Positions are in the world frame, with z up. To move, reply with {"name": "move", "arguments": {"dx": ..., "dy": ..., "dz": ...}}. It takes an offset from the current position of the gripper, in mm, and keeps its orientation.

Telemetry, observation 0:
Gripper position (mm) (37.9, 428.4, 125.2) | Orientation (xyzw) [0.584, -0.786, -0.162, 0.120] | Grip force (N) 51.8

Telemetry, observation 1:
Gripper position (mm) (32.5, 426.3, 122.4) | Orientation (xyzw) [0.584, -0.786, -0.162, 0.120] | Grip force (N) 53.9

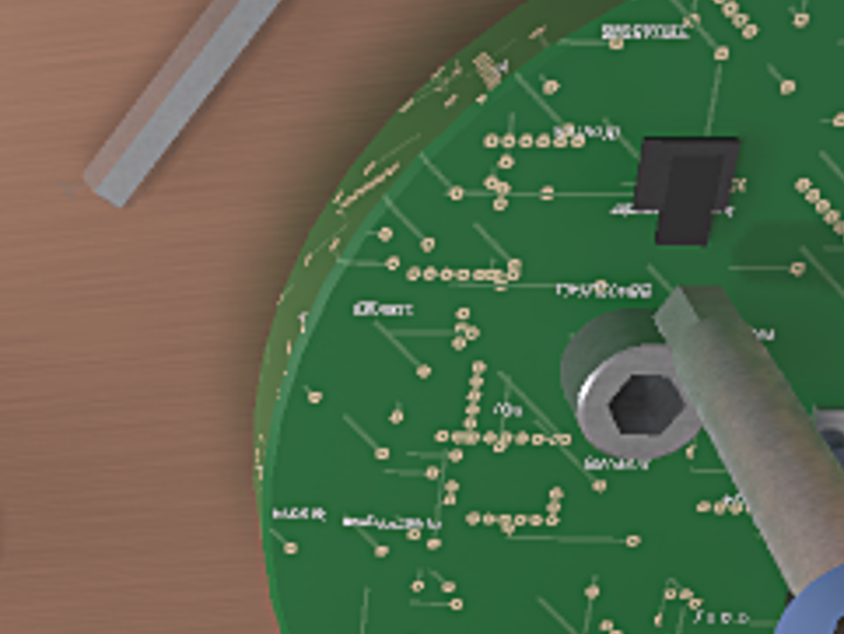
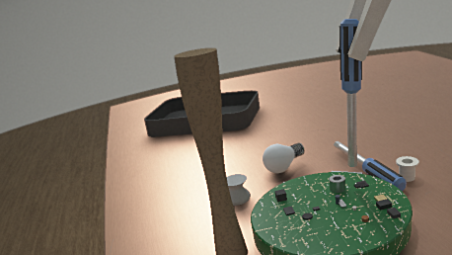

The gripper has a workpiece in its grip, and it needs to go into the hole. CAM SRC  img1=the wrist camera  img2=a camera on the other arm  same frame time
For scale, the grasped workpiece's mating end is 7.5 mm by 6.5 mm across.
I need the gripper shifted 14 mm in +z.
{"name": "move", "arguments": {"dx": 0.0, "dy": 0.0, "dz": 14.0}}

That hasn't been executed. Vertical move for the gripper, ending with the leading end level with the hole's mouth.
{"name": "move", "arguments": {"dx": 0.0, "dy": 0.0, "dz": -8.6}}
